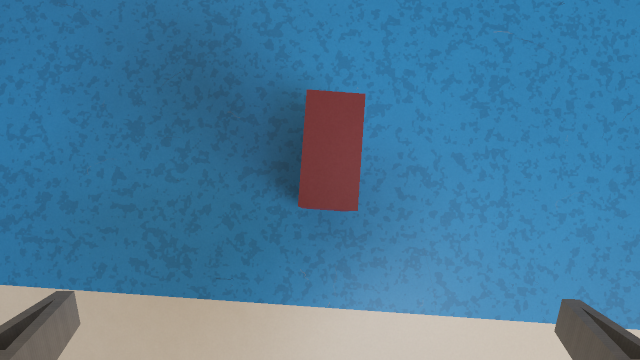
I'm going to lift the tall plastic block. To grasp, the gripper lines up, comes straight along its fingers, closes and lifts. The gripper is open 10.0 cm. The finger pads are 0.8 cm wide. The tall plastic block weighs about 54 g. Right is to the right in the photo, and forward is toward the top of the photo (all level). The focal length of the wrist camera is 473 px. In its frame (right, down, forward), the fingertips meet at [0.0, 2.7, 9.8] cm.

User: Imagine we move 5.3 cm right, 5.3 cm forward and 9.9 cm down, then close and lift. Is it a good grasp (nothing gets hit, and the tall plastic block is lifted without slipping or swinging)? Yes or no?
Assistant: No

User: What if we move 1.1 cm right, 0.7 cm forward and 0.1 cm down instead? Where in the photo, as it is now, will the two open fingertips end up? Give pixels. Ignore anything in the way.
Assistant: [134, 273] and [605, 280]
